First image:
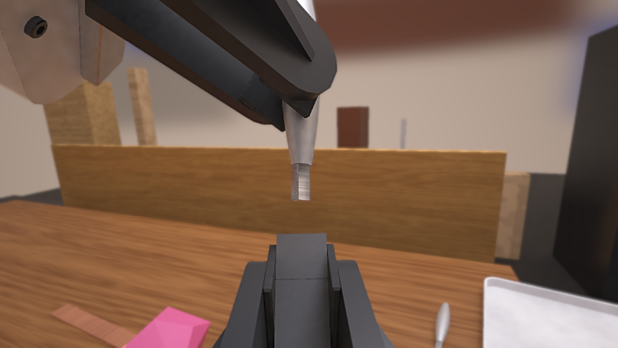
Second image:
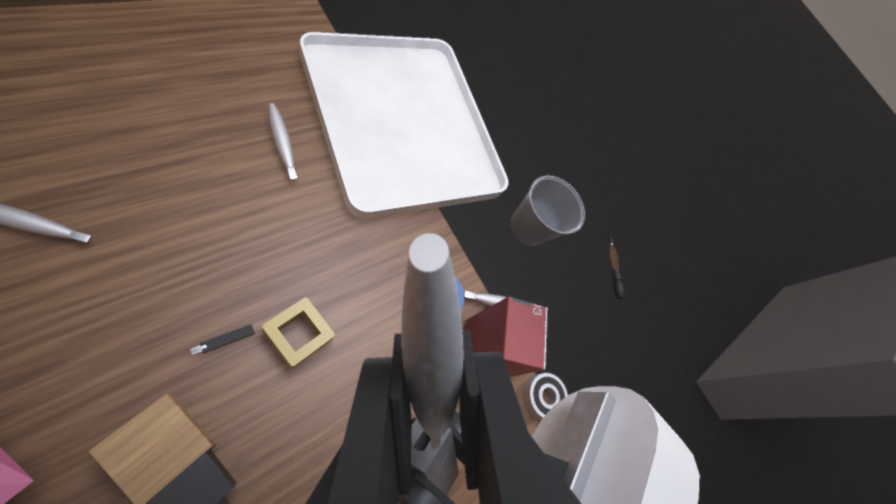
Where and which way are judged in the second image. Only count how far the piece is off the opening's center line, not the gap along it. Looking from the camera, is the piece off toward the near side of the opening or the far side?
Near side
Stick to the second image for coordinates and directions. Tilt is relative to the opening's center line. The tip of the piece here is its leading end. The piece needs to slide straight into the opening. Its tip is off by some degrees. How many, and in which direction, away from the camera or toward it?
4 degrees, away from the camera.
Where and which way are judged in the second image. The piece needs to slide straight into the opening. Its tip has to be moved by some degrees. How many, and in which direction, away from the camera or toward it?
4 degrees, toward the camera.
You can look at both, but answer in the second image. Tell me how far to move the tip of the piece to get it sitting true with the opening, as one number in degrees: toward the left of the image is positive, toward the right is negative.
-3°
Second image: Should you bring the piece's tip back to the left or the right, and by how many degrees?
The right, 3°
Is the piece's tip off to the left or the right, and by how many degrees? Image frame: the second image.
The left, 3°
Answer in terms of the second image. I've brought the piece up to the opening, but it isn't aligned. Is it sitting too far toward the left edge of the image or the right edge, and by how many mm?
The right edge, 3.4 mm
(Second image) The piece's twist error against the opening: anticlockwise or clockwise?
The twist error is anticlockwise.
